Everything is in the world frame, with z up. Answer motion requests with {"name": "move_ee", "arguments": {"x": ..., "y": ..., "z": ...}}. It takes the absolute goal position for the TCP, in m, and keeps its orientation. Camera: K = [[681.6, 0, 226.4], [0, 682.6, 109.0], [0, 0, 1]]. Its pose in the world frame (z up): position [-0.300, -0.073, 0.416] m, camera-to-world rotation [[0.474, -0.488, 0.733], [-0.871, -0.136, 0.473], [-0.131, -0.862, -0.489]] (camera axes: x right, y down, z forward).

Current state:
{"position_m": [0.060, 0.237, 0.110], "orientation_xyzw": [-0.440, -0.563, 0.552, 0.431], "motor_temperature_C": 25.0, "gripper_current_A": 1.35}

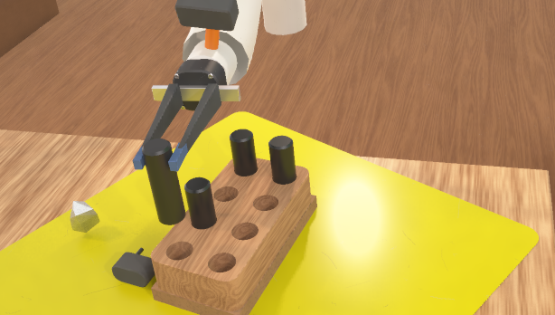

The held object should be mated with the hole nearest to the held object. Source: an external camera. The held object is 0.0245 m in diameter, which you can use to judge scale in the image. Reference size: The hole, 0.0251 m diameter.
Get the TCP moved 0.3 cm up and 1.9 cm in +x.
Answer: {"name": "move_ee", "arguments": {"x": 0.079, "y": 0.237, "z": 0.113}}
